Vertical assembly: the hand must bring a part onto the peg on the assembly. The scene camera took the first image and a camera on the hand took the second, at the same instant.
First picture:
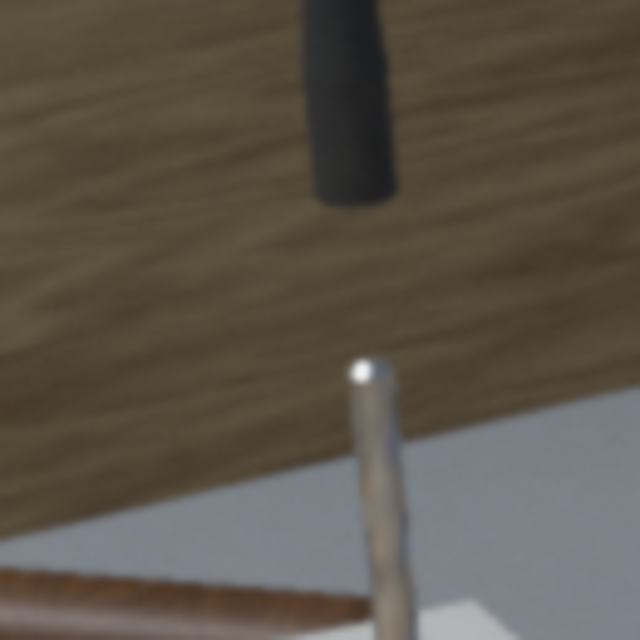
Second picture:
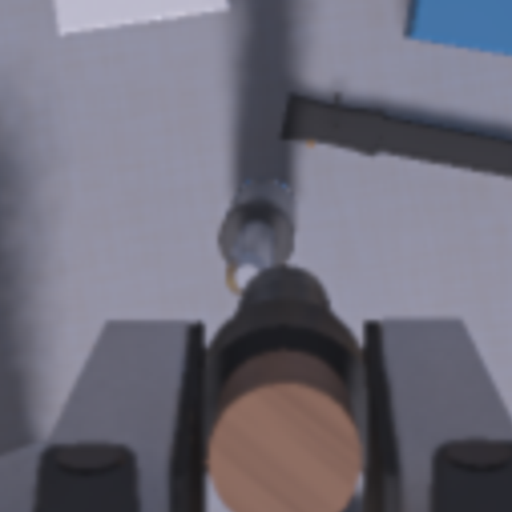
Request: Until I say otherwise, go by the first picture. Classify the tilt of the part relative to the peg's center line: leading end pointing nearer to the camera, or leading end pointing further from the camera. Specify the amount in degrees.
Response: 0 degrees

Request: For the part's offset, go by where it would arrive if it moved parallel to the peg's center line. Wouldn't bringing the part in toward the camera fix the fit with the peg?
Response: No

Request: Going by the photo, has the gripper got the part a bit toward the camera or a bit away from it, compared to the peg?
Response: A bit toward the camera, 5.3 mm.
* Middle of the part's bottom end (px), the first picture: x=356, y=196
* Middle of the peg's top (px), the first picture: x=369, y=360
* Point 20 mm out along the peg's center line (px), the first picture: x=356, y=223
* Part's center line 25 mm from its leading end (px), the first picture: x=340, y=16
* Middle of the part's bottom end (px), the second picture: x=284, y=310
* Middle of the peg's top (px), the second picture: x=247, y=277
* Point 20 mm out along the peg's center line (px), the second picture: x=243, y=296
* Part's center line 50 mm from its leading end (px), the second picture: x=284, y=380
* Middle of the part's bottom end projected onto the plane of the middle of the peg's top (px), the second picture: x=285, y=285
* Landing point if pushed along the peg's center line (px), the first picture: x=373, y=372

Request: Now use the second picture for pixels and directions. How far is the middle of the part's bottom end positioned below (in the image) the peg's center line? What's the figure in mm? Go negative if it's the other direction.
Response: +1.1

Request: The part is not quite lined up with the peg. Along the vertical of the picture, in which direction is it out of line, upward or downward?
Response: Downward
